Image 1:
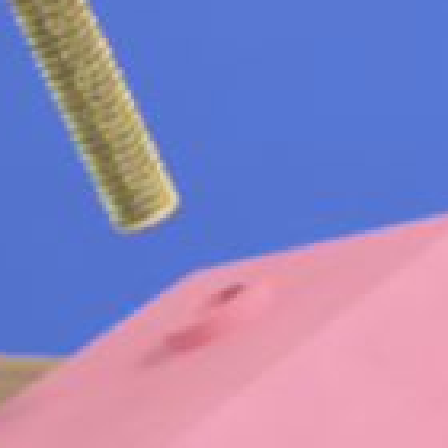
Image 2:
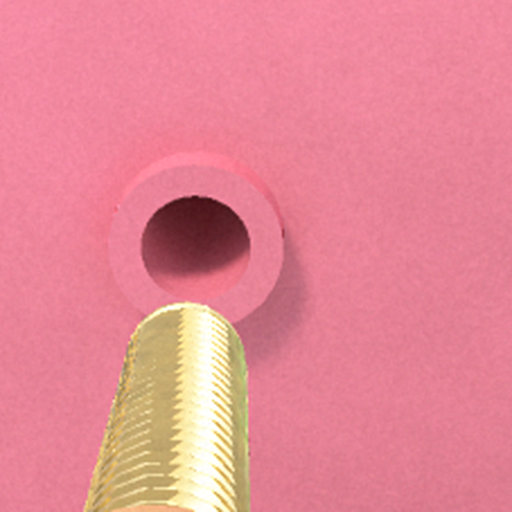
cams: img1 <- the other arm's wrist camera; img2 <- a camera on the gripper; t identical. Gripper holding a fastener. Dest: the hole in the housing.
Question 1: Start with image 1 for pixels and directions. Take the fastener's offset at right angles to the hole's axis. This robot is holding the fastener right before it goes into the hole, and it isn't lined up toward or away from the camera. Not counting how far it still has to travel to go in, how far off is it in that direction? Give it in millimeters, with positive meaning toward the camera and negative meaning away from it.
-2.3 mm
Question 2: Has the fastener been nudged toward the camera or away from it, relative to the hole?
Away from it
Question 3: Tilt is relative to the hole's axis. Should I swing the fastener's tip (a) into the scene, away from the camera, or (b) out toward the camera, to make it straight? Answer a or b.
b
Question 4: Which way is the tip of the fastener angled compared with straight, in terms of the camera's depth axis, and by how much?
Away from the camera, 11°
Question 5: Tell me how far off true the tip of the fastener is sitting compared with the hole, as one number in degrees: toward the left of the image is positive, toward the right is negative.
5°
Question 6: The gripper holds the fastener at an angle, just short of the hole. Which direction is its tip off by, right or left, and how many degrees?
Left, 5 degrees
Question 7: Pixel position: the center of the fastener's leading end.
(146, 214)
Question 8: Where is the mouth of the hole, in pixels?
(212, 303)
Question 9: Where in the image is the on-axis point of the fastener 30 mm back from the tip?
(72, 54)
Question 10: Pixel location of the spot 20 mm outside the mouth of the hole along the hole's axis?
(152, 200)
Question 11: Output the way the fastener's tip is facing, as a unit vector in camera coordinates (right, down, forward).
[0.34, 0.88, 0.34]
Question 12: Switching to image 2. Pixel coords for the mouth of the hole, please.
(195, 248)
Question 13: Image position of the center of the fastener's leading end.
(185, 362)
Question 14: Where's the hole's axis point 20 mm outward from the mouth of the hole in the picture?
(180, 343)
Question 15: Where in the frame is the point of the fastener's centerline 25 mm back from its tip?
(172, 475)
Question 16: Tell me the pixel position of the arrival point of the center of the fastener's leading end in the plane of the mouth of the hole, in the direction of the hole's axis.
(198, 274)
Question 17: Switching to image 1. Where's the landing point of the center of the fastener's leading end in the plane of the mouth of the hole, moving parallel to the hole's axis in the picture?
(200, 307)
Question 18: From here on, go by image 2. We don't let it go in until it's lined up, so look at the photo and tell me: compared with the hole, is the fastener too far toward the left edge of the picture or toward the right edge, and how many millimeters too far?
Toward the right edge, 0.7 mm
